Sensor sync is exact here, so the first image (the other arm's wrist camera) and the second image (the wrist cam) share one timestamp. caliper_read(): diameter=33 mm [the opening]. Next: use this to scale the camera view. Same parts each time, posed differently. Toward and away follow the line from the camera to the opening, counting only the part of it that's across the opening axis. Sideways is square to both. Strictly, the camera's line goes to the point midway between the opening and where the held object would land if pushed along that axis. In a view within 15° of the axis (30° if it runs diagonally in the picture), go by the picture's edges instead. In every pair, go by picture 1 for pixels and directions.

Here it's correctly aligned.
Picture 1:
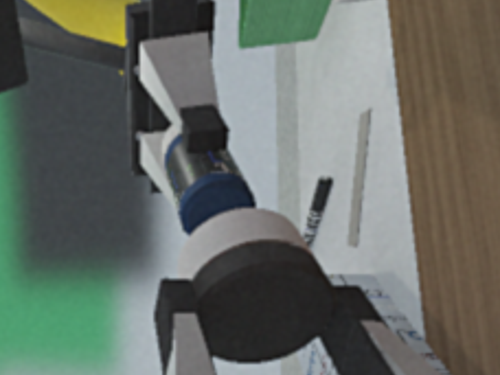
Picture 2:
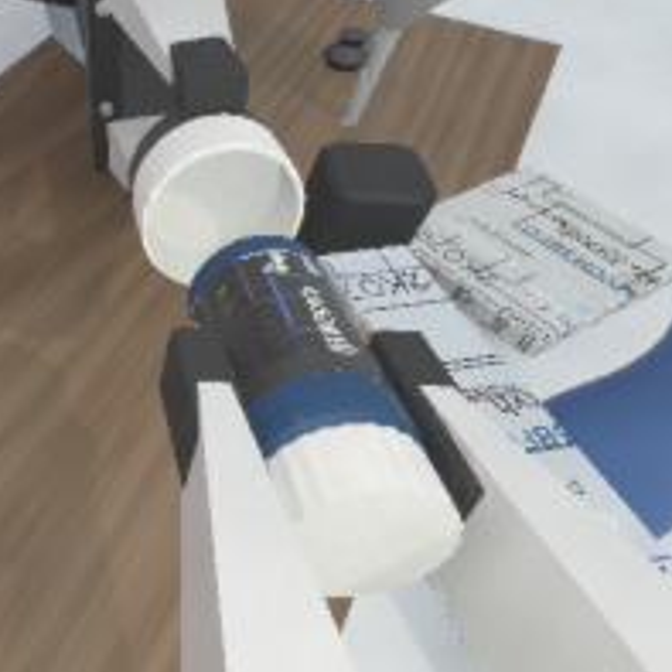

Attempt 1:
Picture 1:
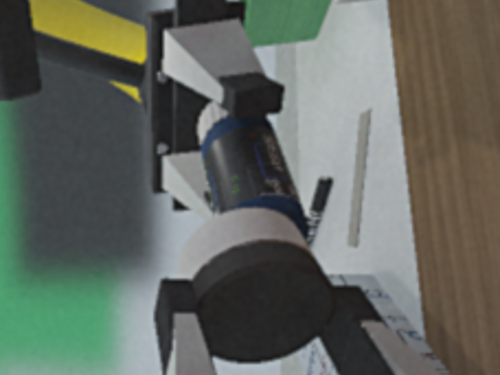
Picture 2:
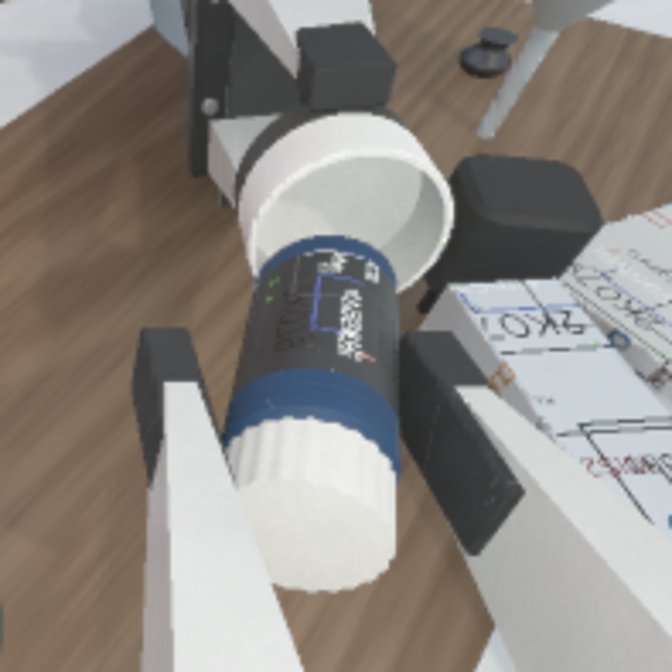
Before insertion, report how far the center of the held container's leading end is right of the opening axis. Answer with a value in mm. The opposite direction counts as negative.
9

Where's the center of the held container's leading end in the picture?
(265, 244)

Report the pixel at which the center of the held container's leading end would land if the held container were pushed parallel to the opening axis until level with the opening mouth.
(269, 251)

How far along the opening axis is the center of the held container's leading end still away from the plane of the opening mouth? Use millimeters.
4 mm

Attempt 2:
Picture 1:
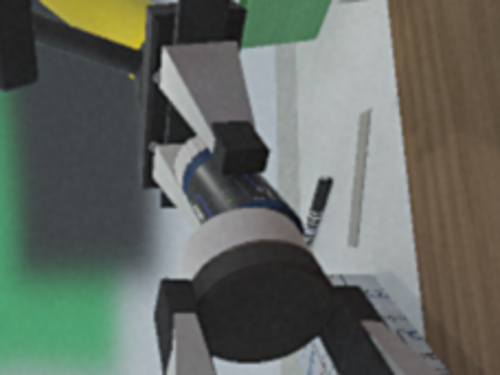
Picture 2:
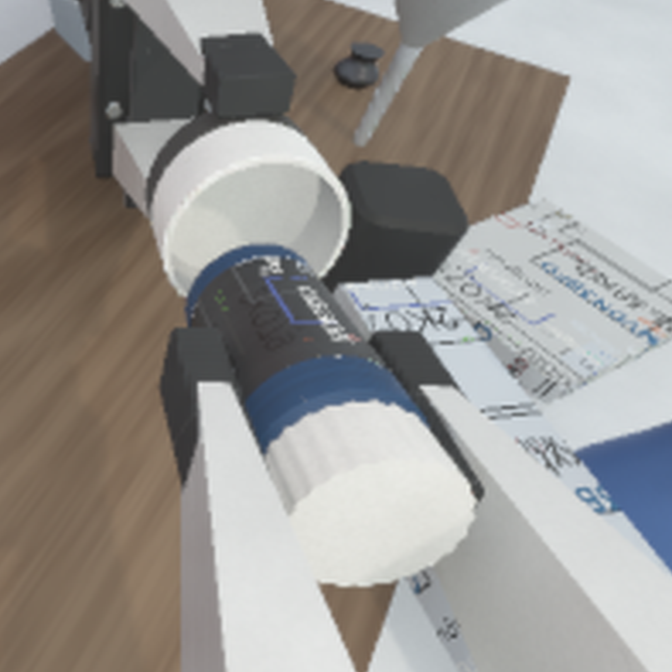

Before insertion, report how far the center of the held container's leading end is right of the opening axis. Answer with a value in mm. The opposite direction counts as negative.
8

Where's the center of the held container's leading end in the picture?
(264, 247)

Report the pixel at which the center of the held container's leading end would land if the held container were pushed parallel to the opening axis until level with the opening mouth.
(270, 257)

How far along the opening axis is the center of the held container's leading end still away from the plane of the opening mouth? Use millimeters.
6 mm

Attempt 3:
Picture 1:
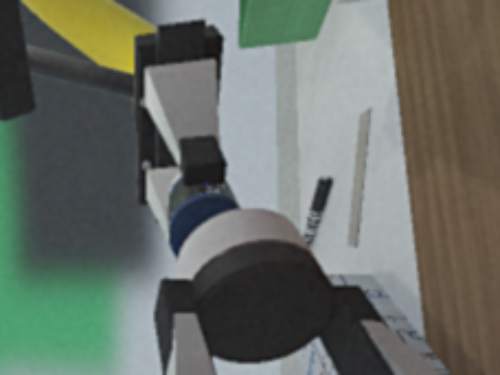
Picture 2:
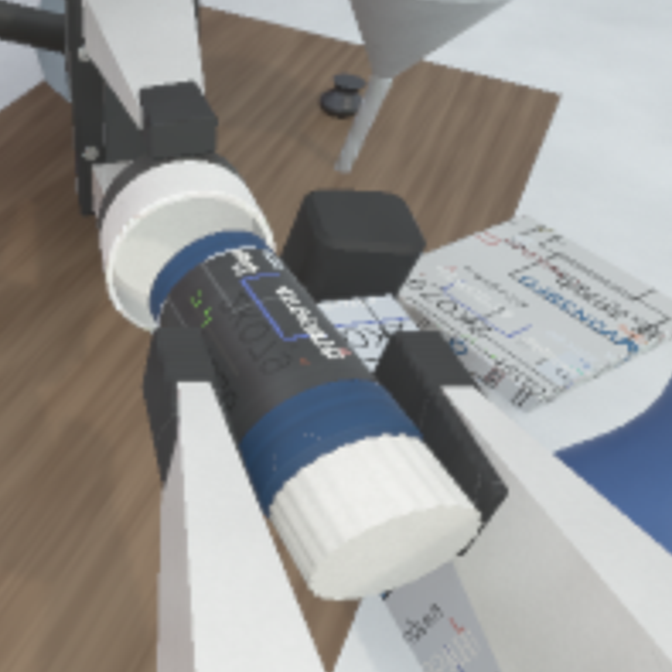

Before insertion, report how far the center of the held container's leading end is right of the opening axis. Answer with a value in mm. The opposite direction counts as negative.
-5

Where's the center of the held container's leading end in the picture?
(208, 236)

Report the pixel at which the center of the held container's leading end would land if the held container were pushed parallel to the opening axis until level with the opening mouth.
(217, 262)

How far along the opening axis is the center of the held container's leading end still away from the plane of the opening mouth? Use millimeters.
14 mm
